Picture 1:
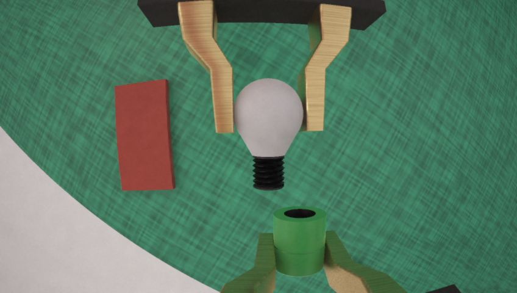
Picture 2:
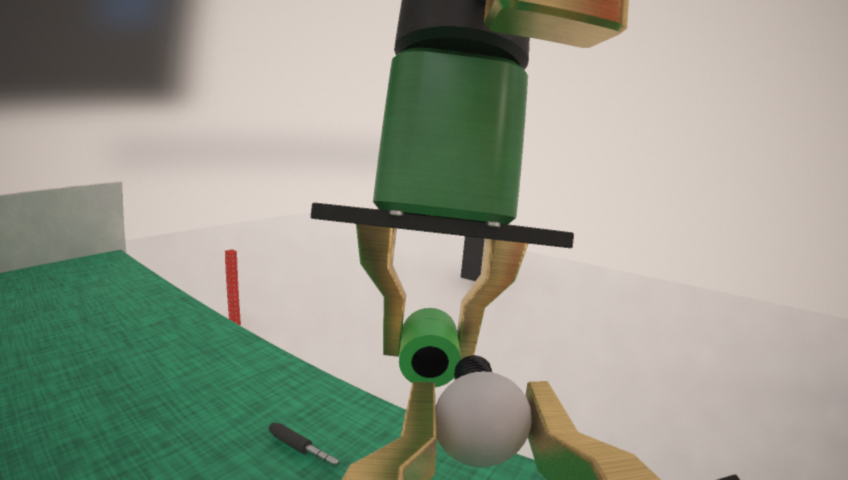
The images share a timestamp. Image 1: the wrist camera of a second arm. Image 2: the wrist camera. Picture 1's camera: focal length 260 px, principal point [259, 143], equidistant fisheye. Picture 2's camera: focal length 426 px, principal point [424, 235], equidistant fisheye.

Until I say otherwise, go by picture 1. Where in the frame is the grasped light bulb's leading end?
[268, 186]
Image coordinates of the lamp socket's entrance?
[299, 213]
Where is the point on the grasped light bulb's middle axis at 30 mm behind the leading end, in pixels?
[268, 105]
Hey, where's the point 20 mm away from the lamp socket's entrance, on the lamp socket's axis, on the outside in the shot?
[300, 164]
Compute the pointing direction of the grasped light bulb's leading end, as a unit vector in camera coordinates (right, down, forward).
[0.01, 1.00, 0.08]
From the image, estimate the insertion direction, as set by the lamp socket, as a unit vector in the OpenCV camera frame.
[0.02, 1.00, 0.03]
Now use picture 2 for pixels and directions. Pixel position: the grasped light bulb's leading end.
[472, 370]
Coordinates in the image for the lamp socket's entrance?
[430, 362]
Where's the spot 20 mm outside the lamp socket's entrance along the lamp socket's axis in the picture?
[430, 395]
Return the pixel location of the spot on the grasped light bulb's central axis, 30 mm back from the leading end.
[483, 426]
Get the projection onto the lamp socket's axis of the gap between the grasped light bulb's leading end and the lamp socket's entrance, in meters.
0.013 m
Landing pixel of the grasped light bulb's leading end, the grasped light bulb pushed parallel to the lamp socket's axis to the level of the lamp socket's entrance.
[468, 351]
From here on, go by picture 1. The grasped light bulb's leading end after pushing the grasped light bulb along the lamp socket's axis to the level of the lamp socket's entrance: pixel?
[269, 218]
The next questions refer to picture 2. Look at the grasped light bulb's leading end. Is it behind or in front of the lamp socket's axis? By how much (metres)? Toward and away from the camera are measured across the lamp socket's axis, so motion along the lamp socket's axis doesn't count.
in front, 0.003 m
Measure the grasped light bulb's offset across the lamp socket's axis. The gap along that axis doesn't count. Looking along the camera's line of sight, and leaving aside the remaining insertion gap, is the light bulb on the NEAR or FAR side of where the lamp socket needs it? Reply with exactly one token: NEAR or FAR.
NEAR
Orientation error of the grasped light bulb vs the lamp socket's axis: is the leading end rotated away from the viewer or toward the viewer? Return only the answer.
away
